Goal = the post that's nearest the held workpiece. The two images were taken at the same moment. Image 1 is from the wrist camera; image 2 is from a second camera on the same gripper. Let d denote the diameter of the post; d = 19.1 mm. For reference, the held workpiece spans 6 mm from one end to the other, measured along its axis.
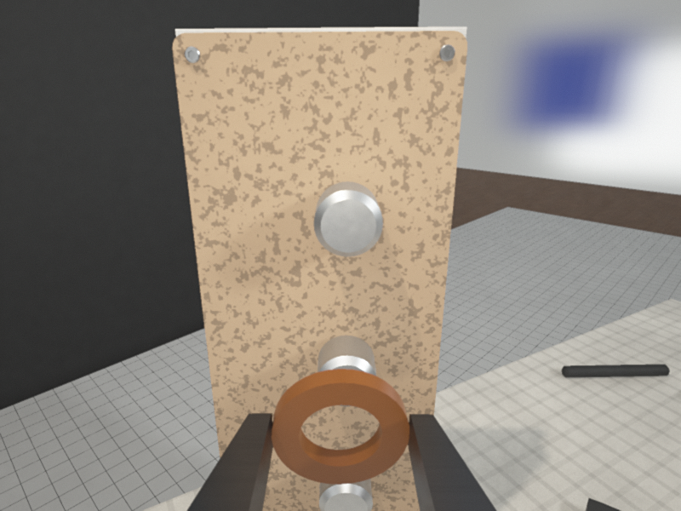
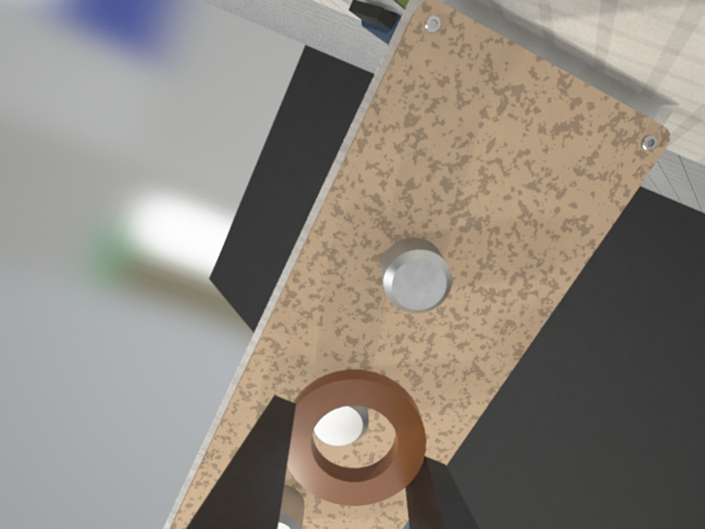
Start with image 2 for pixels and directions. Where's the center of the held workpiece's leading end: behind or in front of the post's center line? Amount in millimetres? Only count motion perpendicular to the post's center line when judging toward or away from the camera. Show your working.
Image 2: leading end at [353, 431], post at [338, 425]
Image 1: leading end at [339, 420], post at [347, 385]
Let g be the gap along the axis, d the offset away from image 2's camera, and s the offset to the right in image 2
s ≈ 4.7 mm
In image 2 it looks 1.6 mm out along the axis: 0.62 g + 0.78 d - 0.02 s = 1.6
In image 1 it looks 9.9 mm out along the axis: 0.6 g - 0.73 d + 0.32 s = 9.9
Solving: g = 8.5 mm, d = -4.6 mm
So: In front, 4.6 mm
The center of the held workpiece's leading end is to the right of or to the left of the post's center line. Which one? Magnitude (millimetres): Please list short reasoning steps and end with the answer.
Leading end at [353, 431], post at [338, 425]
Gap along the axis ≈ 8.5 mm
Pushed straight on, it lands at [353, 413]
Its miss has a component of 15.3 px to the right
Scale that way ≈ 3.28 px/mm
Offset = 15.3 / 3.28 = 4.7 mm
So: Right, 4.7 mm
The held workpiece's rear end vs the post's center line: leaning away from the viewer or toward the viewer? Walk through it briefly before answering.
Leading end at [353, 431]
10 mm back along its center line: [354, 454]
If it were straight, that would be at [354, 457]
The difference has a component of 2.9 px toward the viewer
At about 3.05 px/mm, that's 2.9 / 3.05 = 1.0 mm
Its rear end leans asin(1.0 / 10) = 6° that way, so its leading end points away from the viewer
So: Toward
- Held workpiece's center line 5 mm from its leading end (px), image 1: [340, 434]
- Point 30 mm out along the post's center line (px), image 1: [349, 461]
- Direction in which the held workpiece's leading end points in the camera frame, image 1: [-0.03, -0.42, 0.91]
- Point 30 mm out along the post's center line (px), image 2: [336, 506]
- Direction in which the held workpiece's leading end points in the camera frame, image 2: [0.01, -0.23, 0.97]
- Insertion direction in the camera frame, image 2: [0.01, -0.32, 0.95]
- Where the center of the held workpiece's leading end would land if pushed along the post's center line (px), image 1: [339, 402]
